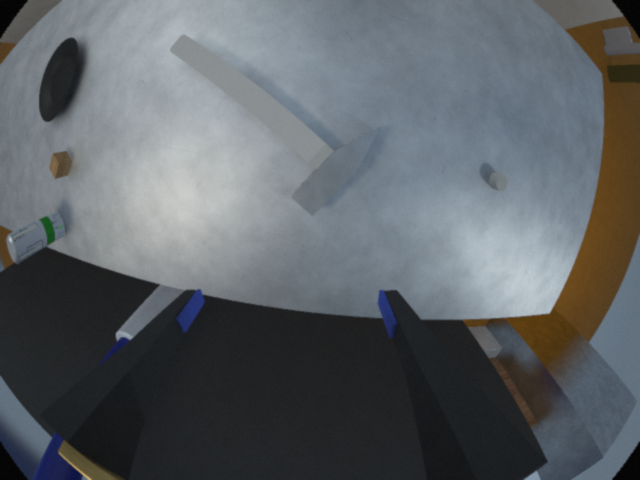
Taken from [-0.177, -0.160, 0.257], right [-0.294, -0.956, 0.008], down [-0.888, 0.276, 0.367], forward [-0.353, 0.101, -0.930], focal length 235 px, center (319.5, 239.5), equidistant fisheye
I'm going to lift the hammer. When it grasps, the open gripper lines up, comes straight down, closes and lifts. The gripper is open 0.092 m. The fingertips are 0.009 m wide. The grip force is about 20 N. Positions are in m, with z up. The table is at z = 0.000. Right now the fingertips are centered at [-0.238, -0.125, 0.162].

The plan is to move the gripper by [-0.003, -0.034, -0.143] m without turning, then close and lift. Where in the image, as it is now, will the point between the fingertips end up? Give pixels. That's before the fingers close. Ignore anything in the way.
[334, 211]

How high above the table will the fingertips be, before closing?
0.019 m

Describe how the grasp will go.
It slips out as the fingers close.

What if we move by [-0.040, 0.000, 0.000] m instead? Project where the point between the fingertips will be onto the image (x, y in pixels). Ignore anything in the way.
[311, 350]

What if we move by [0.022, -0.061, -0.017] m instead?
[389, 213]

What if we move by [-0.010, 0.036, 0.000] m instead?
[234, 324]

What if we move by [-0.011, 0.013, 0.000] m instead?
[270, 319]

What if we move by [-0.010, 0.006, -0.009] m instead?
[284, 305]

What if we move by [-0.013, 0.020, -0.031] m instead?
[269, 293]

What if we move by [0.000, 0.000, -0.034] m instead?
[292, 267]

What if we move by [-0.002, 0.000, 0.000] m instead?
[287, 301]
